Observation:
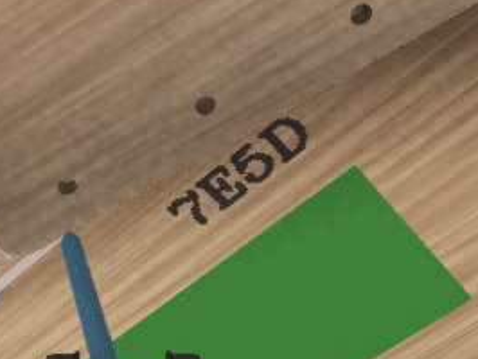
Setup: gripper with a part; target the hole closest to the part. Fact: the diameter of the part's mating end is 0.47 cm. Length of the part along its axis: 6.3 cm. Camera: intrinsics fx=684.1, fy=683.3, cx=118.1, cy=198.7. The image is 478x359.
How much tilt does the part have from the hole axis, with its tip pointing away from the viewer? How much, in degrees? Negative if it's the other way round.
6
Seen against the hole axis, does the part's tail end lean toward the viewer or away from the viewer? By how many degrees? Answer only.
6° toward
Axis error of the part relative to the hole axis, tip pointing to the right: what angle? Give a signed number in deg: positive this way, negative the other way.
-7
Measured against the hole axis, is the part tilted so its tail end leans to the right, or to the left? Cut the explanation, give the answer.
right
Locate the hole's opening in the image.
(67, 186)
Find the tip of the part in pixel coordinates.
(68, 237)
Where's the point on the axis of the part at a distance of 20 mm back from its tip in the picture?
(83, 287)
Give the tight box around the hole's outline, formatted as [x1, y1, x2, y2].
[57, 178, 76, 194]
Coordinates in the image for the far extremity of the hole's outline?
(67, 194)
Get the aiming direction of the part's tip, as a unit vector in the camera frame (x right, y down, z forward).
[-0.21, -0.46, 0.86]
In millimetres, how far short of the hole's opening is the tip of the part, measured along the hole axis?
21.1 mm
